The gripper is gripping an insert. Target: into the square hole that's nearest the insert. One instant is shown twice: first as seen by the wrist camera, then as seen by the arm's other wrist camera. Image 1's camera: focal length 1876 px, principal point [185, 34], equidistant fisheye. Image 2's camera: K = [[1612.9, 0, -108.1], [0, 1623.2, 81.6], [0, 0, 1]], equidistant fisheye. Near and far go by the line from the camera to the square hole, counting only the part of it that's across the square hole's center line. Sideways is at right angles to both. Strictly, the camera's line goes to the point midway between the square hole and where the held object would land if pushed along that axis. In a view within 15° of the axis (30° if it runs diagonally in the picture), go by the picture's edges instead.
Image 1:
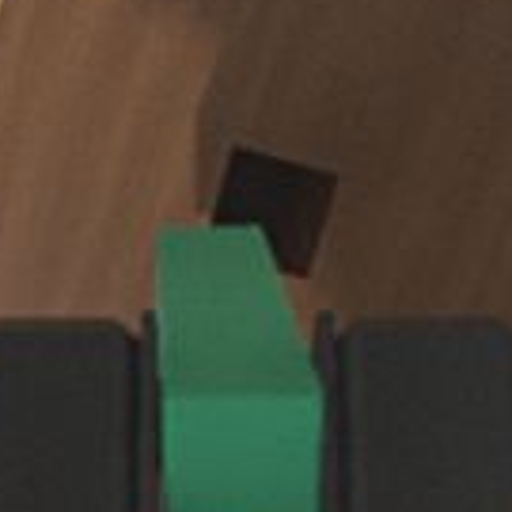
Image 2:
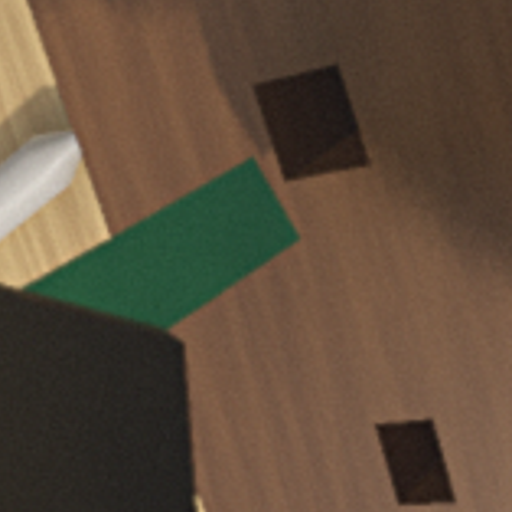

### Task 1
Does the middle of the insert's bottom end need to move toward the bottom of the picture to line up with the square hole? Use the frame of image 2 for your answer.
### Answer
No
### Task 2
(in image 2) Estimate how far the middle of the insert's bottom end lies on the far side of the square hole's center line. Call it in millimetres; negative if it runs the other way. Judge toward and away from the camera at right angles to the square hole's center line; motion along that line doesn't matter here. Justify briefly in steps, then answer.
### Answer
Tip at [245, 215], square hole at [310, 124]
Gap along the axis ≈ 8.6 mm
Pushed straight in, it lands at [289, 184]
Its miss has a component of 50.7 px to the far side
Scale that way ≈ 8.55 px/mm
Offset = 50.7 / 8.55 = 5.9 mm
=> 5.9
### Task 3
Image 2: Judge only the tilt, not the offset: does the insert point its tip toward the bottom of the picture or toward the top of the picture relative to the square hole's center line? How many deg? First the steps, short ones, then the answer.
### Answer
Tip at [245, 215]
20 mm back along its center line: [123, 291]
If it were straight, that would be at [124, 300]
The difference has a component of 8.4 px toward the top of the picture
At about 11.98 px/mm, that's 8.4 / 11.98 = 0.7 mm
Its tail end leans asin(0.7 / 20) = 2° that way, so its tip points toward the bottom of the picture
=> 2° down
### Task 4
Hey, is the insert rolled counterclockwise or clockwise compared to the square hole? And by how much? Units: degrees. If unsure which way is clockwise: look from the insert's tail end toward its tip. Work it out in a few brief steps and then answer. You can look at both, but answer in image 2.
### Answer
Across its tip, its midline runs from [221, 174] to [269, 257]
Matched to the square hole, that would run from [231, 170] to [259, 260]
So it's rolled about 16° counterclockwise
=> 16° counterclockwise
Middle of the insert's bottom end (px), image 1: [208, 277]
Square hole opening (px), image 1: [270, 213]
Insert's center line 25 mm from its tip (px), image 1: [220, 342]
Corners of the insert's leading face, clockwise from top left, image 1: [156, 226], [259, 225], [259, 327], [156, 327]
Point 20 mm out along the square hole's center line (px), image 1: [282, 261]
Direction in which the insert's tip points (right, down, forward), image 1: [-0.02, -0.06, 1.00]
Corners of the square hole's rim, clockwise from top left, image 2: [251, 84], [338, 63], [371, 165], [284, 182]
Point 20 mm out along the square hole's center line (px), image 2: [201, 197]
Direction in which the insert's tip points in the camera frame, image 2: [0.67, -0.25, 0.70]
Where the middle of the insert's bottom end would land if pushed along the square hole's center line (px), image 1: [206, 255]
